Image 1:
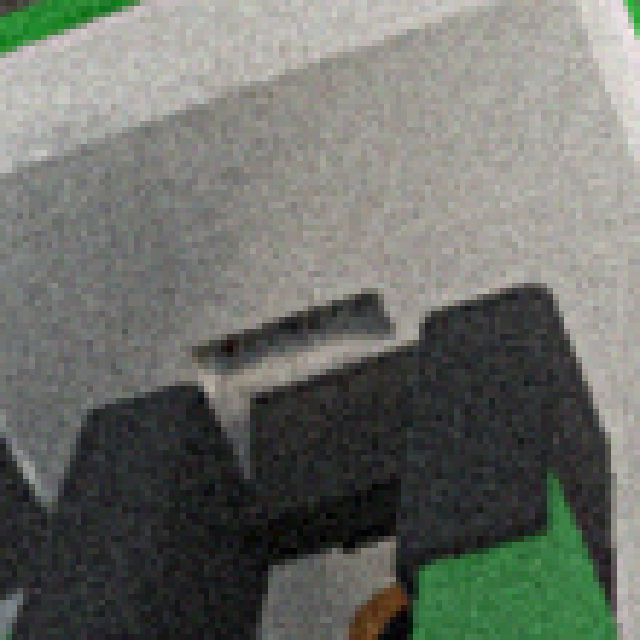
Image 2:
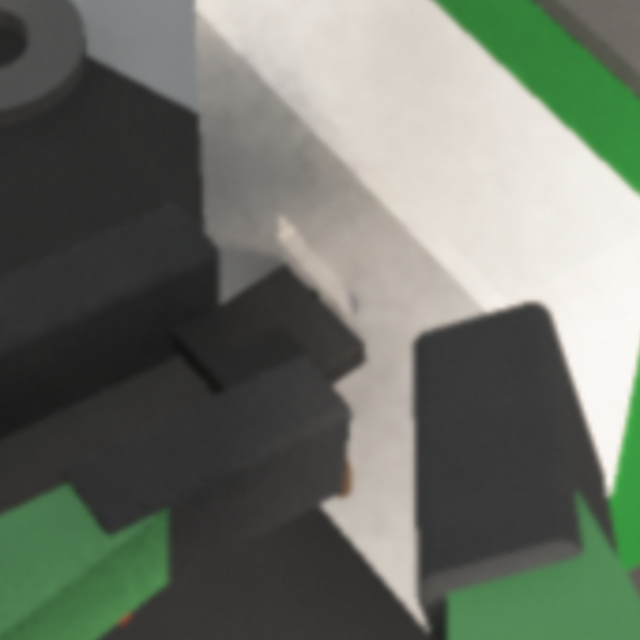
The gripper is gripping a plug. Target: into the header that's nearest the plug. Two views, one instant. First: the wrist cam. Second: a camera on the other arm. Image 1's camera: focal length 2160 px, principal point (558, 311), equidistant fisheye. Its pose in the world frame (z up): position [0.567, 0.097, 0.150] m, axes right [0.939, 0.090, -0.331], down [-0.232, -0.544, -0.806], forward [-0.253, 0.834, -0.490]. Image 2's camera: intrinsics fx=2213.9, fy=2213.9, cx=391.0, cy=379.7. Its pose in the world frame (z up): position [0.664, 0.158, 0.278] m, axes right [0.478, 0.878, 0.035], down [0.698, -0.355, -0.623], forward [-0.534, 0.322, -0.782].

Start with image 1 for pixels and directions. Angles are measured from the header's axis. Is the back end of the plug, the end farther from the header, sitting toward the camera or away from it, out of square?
Away from it
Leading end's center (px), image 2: (326, 311)
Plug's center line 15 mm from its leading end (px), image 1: (355, 494)
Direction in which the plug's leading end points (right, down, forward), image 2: [0.78, -0.54, 0.33]
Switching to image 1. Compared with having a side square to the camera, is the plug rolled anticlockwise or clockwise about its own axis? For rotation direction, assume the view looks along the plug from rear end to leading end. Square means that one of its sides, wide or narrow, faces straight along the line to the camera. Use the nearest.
Anticlockwise
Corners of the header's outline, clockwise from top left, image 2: (277, 211), (357, 297), (356, 324), (278, 238)
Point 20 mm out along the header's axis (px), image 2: (184, 335)
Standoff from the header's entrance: 1 mm
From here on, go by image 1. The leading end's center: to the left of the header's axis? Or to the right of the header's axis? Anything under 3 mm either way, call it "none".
Right
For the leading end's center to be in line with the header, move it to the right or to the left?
Left
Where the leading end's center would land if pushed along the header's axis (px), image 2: (331, 309)
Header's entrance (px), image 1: (291, 342)
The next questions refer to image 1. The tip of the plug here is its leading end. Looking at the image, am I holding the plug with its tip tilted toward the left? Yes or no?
Yes
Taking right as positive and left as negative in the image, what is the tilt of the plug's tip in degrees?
-5°
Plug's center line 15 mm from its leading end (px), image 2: (232, 374)
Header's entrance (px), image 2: (316, 267)
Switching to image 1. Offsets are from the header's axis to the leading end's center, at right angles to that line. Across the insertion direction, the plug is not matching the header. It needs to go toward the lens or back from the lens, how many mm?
Toward the lens, 3 mm.
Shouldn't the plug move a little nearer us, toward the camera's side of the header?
Yes
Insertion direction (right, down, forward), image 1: [-0.03, -0.51, 0.86]
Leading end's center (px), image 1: (348, 382)
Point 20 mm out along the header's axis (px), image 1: (272, 476)
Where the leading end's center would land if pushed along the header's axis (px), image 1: (349, 378)
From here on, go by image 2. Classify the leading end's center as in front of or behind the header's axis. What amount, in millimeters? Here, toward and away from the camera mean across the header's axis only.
Behind, 2 mm
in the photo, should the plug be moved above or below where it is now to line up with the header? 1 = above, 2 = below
1
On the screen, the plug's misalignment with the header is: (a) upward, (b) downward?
(b) downward
